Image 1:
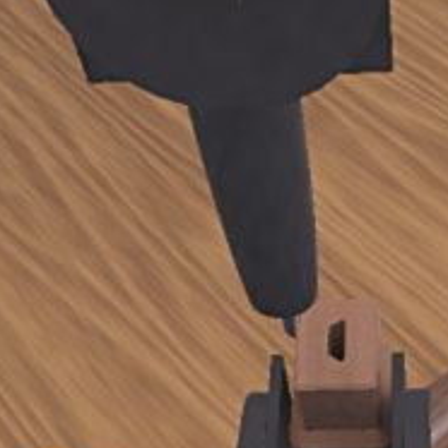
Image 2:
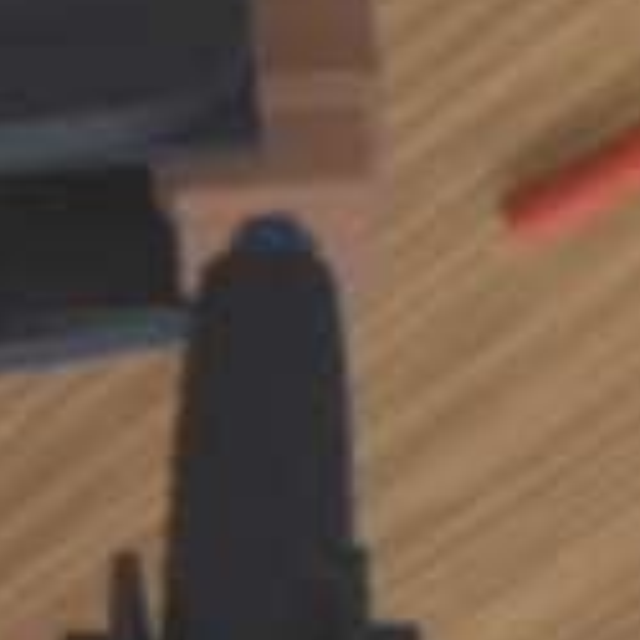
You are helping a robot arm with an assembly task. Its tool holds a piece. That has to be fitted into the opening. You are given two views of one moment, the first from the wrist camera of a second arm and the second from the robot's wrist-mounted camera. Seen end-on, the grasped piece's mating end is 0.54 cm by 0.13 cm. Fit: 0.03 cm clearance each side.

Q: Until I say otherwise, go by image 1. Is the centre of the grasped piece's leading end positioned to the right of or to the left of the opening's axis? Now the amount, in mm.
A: 4.5 mm left

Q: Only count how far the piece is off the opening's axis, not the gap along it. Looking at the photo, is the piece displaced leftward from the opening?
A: Yes

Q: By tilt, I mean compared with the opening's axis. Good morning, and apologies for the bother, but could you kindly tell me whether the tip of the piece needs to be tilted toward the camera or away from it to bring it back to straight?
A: Toward
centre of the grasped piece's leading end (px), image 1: (291, 324)
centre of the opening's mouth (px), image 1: (336, 340)
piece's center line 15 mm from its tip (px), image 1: (270, 223)
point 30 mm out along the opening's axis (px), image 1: (304, 102)
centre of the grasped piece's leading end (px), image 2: (270, 219)
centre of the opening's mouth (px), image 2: (276, 241)
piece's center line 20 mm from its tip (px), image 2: (262, 446)
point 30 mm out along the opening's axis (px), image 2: (306, 582)
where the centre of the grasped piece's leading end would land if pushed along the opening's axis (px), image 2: (267, 187)
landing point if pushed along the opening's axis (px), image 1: (295, 343)
